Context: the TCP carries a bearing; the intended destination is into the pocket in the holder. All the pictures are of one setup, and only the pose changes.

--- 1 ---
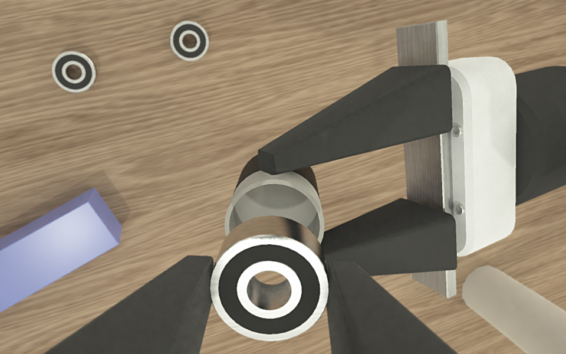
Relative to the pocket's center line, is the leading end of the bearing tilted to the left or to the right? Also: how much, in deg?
0.2° right
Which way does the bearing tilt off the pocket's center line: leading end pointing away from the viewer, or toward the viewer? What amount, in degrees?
0.2° away

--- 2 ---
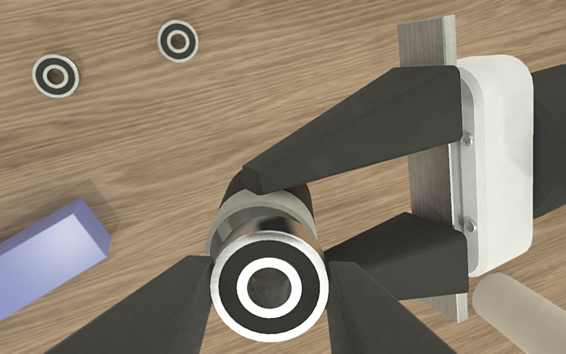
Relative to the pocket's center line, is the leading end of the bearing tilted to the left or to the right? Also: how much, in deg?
0.5° right
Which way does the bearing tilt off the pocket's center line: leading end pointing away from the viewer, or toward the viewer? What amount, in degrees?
5.0° away

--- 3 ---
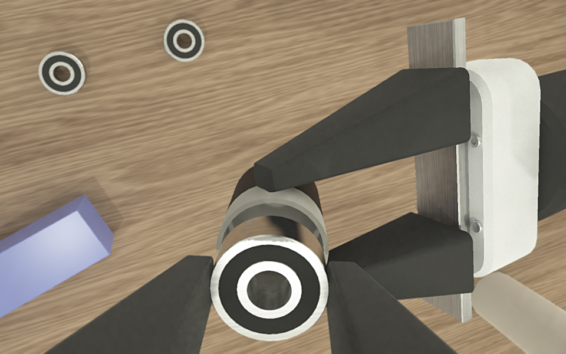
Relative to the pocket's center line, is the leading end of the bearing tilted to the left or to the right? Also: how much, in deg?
0.0°
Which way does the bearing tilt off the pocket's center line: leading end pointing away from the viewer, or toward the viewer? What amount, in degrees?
0.0°

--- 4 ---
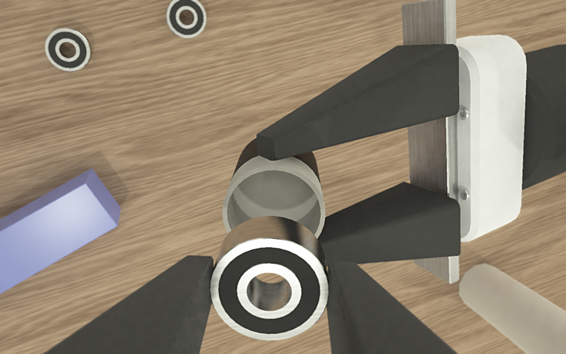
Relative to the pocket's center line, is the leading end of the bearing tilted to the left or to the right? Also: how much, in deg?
0.0°
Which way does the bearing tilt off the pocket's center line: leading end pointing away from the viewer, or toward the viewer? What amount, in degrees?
0.0°

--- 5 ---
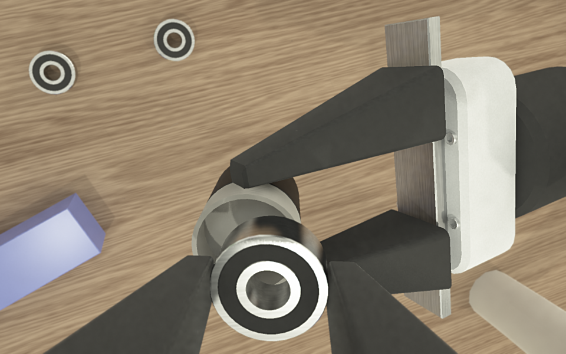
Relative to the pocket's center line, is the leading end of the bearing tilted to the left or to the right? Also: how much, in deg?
2.9° right

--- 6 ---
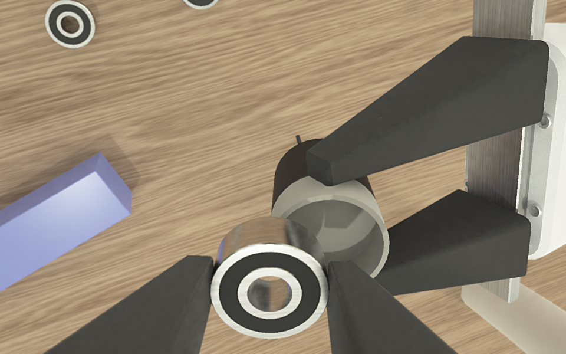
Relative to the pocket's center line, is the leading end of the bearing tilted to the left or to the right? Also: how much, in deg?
2.0° left
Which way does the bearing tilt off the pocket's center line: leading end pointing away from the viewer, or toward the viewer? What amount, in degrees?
0.0°

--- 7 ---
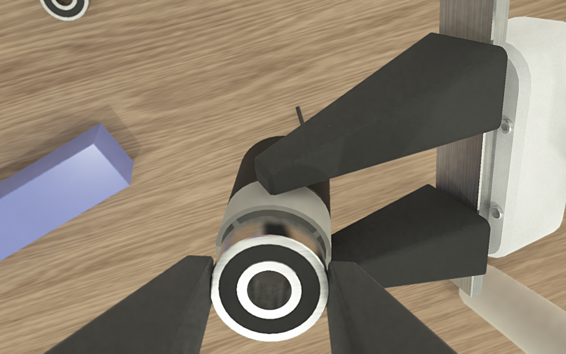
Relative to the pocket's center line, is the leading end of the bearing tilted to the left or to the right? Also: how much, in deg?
1.8° left
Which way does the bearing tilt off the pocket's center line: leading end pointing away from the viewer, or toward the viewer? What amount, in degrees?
14.3° away
